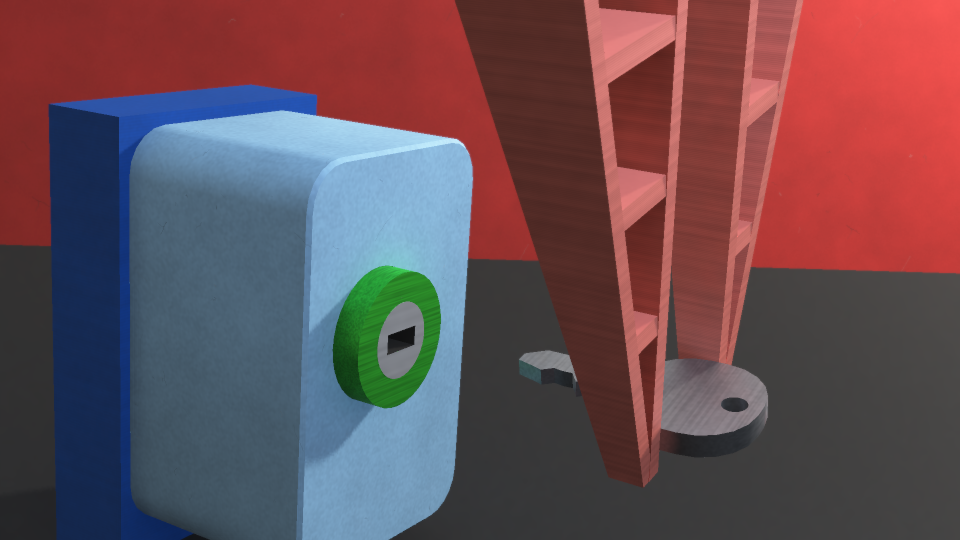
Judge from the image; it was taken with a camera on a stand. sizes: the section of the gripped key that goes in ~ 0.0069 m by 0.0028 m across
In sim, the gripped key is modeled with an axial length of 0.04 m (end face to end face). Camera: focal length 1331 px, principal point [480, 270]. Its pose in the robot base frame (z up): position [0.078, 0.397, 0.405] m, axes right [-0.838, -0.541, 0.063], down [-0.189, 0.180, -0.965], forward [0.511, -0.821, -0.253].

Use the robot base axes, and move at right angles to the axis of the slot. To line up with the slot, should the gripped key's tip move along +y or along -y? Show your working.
Move down in the image ≈ 1.3 mm, along [0.00, 0.36, -0.93]
Move farther from the camera ≈ -7.7 mm, along [0.00, -0.93, -0.36]
y: 1.3 × 0.36 + -7.7 × -0.93 = 7.6 mm
Final answer: +y

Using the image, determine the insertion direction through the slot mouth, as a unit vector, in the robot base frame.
[1.00, 0.00, 0.00]

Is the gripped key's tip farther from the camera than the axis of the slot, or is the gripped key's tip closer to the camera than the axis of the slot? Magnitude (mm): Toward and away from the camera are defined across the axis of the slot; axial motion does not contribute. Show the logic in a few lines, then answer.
Tip at [522, 363], slot at [401, 340]
Gap along the axis ≈ 18.6 mm
Pushed straight in, it lands at [427, 338]
Its miss has a component of 25.3 px farther from the camera
Scale that way ≈ 3.28 px/mm
Offset = 25.3 / 3.28 = 7.7 mm
Final answer: 7.7 mm farther

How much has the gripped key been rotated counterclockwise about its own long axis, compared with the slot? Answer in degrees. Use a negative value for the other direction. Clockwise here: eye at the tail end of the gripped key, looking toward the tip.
14

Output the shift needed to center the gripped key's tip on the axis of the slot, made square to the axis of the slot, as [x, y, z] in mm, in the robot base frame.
[0.0, 7.7, 1.6]

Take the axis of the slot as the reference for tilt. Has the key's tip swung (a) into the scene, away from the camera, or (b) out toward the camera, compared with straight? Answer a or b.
b

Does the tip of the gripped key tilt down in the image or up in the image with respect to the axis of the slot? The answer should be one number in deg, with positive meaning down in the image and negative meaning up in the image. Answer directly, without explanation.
1

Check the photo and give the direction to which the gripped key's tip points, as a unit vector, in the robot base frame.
[1.00, 0.04, 0.00]

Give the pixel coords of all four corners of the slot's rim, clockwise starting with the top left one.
[387, 335], [415, 325], [414, 344], [386, 355]

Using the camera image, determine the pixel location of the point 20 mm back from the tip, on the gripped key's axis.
[636, 391]

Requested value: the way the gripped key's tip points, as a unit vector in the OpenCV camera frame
[-0.86, -0.18, 0.48]
